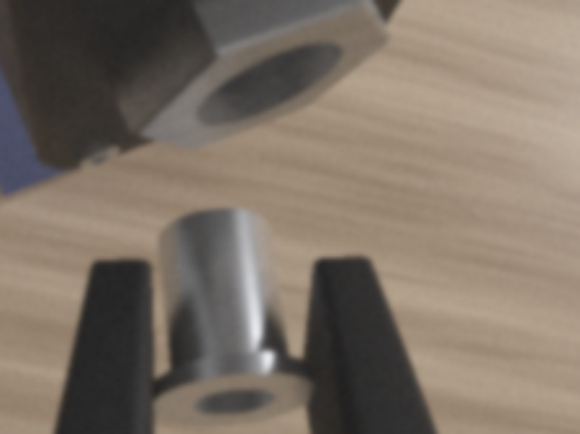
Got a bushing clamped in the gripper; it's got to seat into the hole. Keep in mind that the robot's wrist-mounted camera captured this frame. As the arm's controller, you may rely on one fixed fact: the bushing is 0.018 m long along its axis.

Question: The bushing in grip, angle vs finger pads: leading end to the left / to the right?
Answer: left
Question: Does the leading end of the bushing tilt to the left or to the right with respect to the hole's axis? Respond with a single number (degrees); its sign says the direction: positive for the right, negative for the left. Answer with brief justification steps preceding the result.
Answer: Leading end at [214, 236]
10 mm back along its center line: [225, 325]
If it were straight, that would be at [254, 324]
The difference has a component of 24.4 px to the left
At about 9.96 px/mm, that's 24.4 / 9.96 = 2.4 mm
Its back end leans asin(2.4 / 10) = 14° that way, so its leading end points to the right
Answer: +14
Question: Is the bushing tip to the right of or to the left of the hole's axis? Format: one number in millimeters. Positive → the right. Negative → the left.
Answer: -10.2
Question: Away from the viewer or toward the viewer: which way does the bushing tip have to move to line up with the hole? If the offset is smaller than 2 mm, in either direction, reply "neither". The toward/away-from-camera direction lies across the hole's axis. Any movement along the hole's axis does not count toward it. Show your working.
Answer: Leading end at [214, 236], hole at [269, 85]
Gap along the axis ≈ 4.7 mm
Pushed straight in, it lands at [196, 196]
Its miss has a component of 67.9 px away from the viewer
Scale that way ≈ 2.8 px/mm
Offset = 67.9 / 2.8 = 24.3 mm
Answer: toward
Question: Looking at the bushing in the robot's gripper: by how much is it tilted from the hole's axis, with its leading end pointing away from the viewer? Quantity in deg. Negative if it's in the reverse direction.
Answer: +19
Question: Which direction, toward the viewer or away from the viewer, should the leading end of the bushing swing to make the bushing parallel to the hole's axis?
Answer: toward
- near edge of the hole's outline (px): [263, 59]
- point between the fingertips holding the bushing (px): [230, 323]
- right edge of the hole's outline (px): [342, 52]
